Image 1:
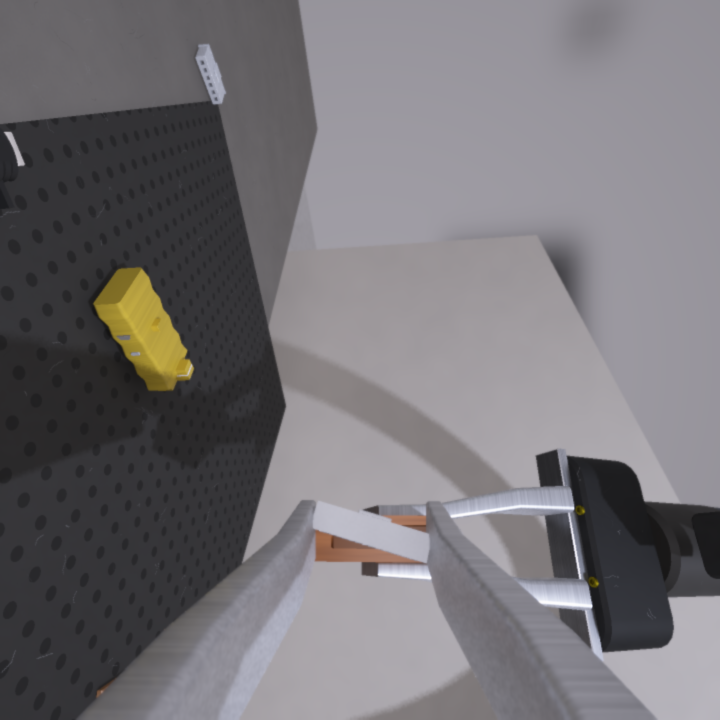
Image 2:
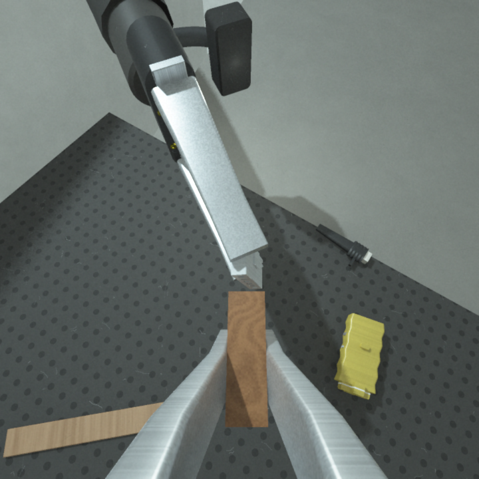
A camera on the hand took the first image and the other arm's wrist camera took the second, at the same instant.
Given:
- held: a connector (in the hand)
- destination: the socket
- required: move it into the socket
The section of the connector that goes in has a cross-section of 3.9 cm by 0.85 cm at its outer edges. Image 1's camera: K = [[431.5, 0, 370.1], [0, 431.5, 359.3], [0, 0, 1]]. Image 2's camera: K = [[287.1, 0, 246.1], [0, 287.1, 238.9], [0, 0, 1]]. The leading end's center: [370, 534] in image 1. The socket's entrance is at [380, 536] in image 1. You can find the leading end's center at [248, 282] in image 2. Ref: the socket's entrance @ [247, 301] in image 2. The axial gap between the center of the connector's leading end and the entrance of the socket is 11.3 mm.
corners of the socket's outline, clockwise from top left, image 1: [331, 524], [429, 525], [430, 549], [330, 548]
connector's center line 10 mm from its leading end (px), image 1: [370, 532]
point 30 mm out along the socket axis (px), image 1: [377, 532]
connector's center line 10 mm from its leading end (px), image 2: [248, 266]
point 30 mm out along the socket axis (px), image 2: [247, 250]
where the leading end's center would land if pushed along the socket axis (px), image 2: [248, 302]
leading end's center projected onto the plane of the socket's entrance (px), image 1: [372, 535]
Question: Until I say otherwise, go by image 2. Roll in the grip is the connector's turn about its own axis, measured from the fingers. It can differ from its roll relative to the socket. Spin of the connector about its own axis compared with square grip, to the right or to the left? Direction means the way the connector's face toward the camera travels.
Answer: left
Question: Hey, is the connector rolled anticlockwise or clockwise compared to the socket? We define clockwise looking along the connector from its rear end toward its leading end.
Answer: clockwise
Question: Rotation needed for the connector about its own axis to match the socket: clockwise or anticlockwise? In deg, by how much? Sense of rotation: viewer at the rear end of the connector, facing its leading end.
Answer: anticlockwise, 15°
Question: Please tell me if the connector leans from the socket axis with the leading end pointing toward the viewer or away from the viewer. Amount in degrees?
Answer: away, 3°
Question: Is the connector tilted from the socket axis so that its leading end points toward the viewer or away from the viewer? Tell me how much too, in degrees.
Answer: away, 3°
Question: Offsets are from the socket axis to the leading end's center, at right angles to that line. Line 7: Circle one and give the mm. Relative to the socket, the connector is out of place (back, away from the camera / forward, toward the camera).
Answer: Back, away from the camera, 3 mm
